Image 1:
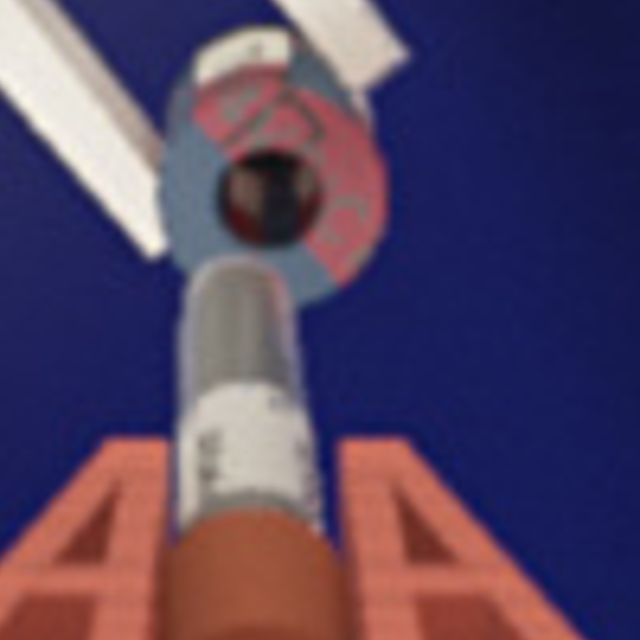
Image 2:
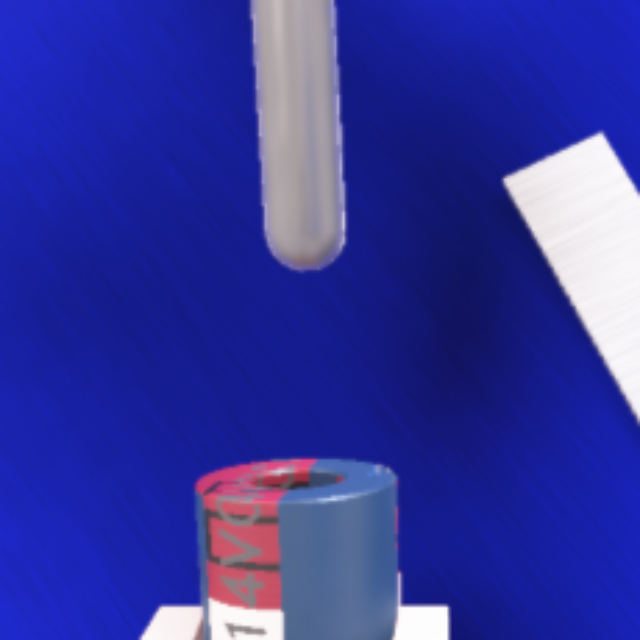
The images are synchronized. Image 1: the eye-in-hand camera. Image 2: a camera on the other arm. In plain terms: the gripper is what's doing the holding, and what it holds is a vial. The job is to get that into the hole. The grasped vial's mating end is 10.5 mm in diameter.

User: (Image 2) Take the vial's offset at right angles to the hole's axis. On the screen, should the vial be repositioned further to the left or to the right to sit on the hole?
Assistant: It should be repositioned further to the left.
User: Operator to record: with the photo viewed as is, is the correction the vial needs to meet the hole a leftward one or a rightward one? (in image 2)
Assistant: Leftward
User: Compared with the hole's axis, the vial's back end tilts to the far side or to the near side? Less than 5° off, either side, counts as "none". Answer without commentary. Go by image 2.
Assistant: none
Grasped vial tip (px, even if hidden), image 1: [236, 288]
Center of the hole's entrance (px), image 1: [270, 201]
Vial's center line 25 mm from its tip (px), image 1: [241, 391]
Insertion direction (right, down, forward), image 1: [0.00, -0.30, 0.95]
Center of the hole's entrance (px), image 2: [297, 477]
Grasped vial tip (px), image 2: [307, 270]
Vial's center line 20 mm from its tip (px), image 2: [299, 116]
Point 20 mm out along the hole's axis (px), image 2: [292, 337]
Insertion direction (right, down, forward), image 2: [0.00, 0.98, 0.18]
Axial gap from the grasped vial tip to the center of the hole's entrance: 2.92 cm
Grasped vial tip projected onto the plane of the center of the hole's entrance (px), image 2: [315, 481]
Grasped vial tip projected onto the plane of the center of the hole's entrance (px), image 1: [239, 202]
